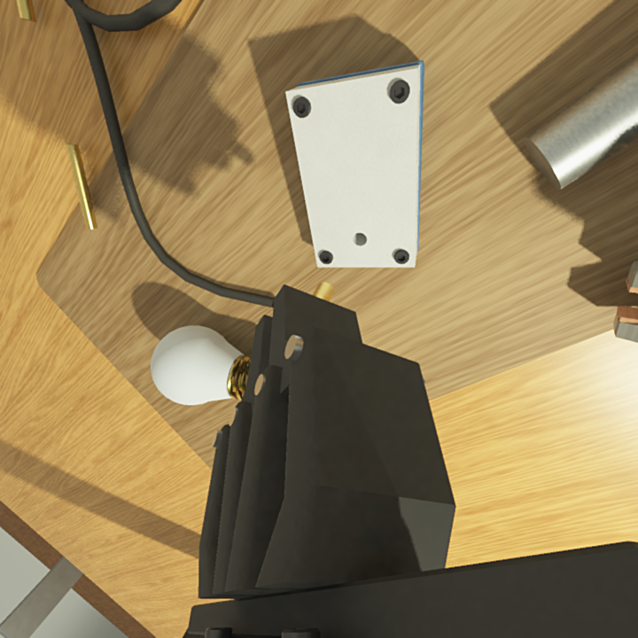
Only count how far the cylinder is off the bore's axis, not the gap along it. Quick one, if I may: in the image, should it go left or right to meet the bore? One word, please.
right
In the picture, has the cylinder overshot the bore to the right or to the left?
It has overshot to the left.
